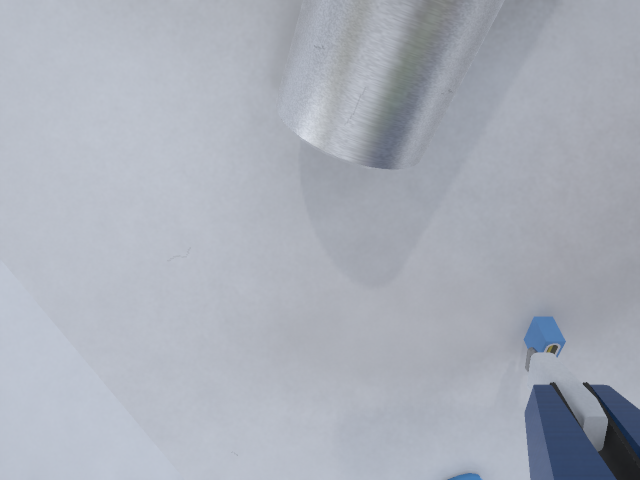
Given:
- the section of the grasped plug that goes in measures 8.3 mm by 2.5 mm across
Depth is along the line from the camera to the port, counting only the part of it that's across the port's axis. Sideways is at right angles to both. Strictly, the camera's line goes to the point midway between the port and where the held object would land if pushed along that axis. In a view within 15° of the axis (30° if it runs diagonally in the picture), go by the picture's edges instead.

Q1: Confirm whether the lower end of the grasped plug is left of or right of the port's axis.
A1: Left

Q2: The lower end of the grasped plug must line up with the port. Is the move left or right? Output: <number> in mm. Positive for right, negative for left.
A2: 6.1

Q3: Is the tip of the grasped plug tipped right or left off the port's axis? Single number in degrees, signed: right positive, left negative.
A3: -11.3

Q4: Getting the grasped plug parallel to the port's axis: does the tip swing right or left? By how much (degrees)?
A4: 11.3 degrees right

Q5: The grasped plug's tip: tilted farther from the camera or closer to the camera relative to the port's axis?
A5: Farther

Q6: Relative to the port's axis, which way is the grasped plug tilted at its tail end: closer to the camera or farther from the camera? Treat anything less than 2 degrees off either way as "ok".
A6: Closer

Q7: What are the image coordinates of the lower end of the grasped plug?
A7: (529, 358)

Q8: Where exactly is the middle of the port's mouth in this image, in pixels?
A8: (549, 353)

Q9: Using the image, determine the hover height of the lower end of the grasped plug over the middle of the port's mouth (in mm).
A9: 1.7

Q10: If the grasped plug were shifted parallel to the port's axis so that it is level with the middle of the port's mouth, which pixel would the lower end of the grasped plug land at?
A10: (527, 354)

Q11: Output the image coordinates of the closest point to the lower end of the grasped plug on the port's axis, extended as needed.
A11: (552, 358)

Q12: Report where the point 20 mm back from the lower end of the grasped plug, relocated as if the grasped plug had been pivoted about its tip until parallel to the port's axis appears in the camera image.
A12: (555, 417)
